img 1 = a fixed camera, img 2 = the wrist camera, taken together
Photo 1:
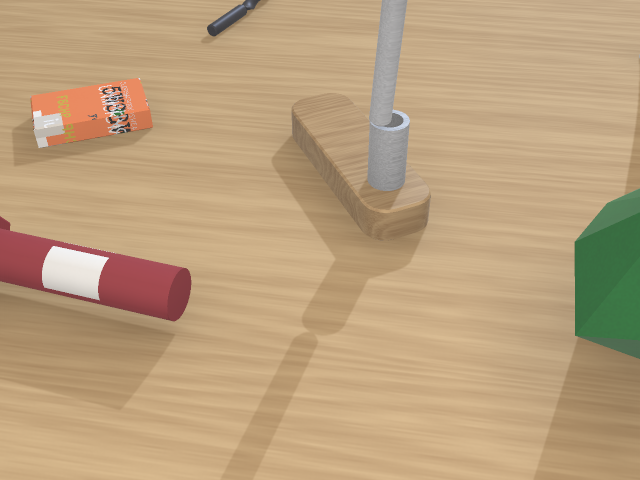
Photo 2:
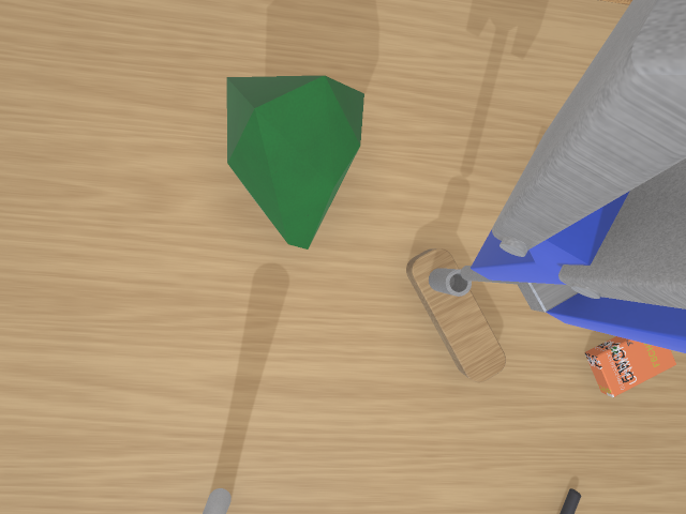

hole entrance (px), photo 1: [389, 119]
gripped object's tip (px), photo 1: [379, 122]
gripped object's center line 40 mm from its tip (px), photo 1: [394, 5]
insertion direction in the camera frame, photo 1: [0.01, 0.75, 0.66]
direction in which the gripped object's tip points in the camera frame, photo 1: [-0.05, 0.73, 0.68]
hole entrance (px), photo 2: [458, 282]
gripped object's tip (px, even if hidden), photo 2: [466, 272]
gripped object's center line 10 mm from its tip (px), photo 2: [475, 273]
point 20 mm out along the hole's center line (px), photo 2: [479, 286]
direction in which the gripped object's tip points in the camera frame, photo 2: [-0.03, 0.04, 1.00]
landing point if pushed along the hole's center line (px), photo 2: [465, 272]
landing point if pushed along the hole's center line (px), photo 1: [379, 127]

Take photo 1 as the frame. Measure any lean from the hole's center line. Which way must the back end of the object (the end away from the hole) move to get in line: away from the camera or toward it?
Away from the camera

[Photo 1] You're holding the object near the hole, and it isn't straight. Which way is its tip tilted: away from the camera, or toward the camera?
away

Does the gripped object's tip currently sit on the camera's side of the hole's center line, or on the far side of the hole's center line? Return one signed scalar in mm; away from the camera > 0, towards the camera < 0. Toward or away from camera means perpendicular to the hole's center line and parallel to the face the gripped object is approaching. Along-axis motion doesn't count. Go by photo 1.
-5

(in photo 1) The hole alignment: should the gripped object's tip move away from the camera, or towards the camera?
away

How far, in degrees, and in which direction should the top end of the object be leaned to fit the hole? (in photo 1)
3° to the left
